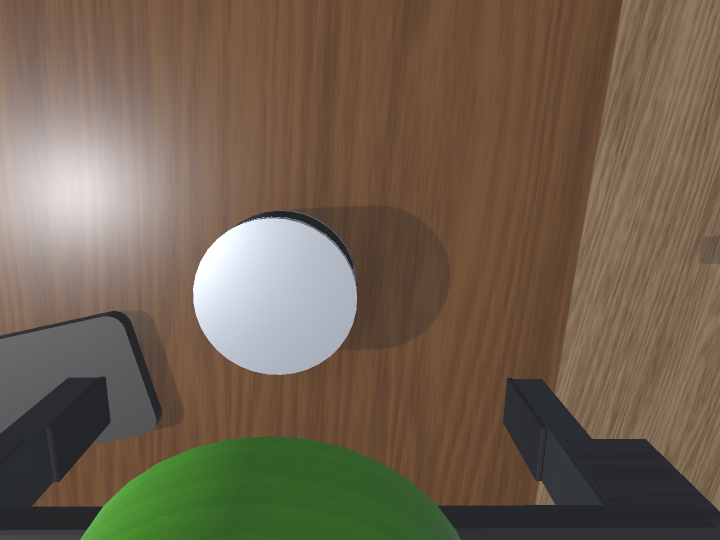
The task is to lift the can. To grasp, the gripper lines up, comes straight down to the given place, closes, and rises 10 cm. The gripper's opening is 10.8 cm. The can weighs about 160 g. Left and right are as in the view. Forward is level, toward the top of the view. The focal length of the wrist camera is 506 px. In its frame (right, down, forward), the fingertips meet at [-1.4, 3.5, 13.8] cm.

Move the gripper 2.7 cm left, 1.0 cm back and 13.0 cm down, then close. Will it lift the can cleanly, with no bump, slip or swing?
Yes
